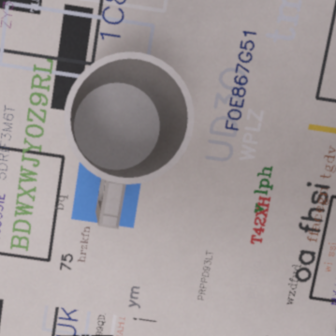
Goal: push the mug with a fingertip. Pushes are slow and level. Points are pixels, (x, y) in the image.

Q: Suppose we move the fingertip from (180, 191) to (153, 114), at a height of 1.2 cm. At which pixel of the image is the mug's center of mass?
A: (119, 134)

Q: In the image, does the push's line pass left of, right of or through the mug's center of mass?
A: Right of it

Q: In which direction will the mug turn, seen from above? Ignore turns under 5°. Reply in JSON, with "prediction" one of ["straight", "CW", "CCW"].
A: {"prediction": "CCW"}
